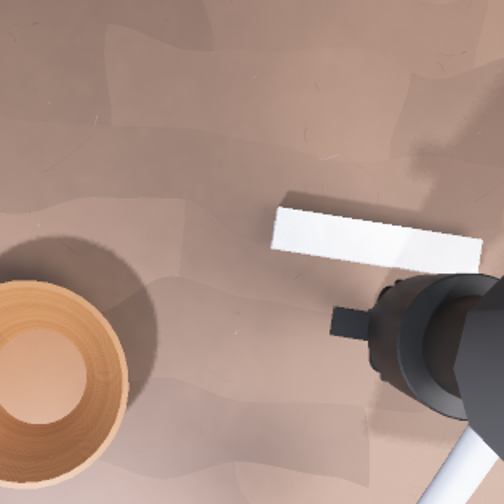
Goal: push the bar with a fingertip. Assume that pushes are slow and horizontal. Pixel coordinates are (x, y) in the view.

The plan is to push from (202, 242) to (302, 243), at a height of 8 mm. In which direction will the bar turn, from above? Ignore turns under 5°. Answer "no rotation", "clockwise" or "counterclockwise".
no rotation
